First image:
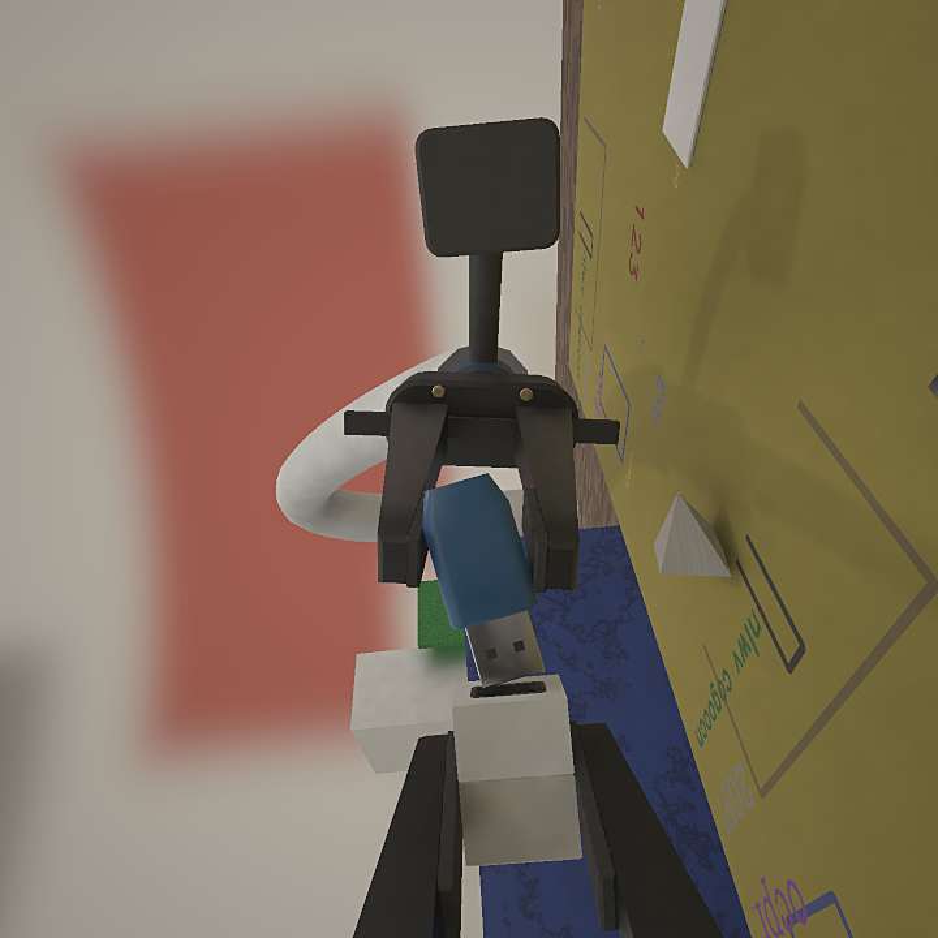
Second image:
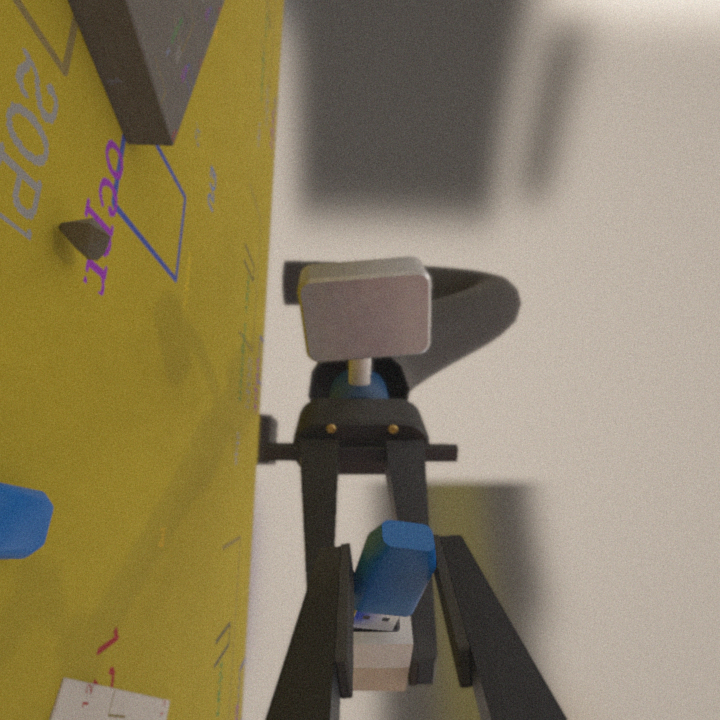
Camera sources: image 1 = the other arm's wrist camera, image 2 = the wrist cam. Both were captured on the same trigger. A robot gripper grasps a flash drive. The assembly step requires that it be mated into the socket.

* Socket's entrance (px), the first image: x=508, y=689
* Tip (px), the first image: x=513, y=676
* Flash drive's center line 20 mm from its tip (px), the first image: x=483, y=573
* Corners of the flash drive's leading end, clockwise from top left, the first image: x=482, y=681, x=543, y=664, x=545, y=671, x=482, y=689
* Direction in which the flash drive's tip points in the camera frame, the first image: [0.28, 0.96, -0.05]
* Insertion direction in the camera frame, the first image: [0.09, 1.00, -0.04]
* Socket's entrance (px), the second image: x=374, y=620
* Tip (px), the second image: x=370, y=621
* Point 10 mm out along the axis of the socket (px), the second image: x=376, y=600
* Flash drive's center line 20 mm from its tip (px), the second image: x=388, y=579
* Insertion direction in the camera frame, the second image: [-0.03, 0.85, 0.53]
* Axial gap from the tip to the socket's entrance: 1.9 mm
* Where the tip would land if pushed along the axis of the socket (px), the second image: x=370, y=624
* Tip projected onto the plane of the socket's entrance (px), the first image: x=514, y=686
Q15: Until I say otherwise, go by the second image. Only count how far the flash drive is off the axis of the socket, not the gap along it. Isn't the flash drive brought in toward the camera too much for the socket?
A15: Yes
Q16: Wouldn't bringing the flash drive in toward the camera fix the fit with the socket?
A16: No
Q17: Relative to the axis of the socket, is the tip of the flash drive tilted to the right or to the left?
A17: Left
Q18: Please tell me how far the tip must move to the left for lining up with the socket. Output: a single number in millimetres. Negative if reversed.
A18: -1.1
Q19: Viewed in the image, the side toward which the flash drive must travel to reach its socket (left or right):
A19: Right
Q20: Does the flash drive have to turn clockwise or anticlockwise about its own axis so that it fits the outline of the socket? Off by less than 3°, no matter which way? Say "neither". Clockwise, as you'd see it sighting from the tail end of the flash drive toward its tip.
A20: neither
